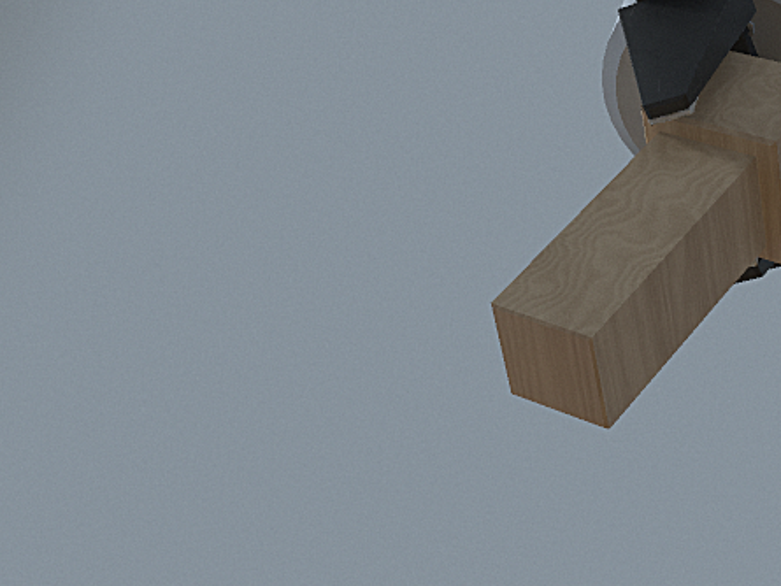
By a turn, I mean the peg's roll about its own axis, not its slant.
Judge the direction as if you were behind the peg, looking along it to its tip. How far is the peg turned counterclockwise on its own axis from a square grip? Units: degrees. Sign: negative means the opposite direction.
17
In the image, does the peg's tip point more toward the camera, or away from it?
Toward
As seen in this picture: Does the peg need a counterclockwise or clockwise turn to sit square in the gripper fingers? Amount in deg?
17° counterclockwise
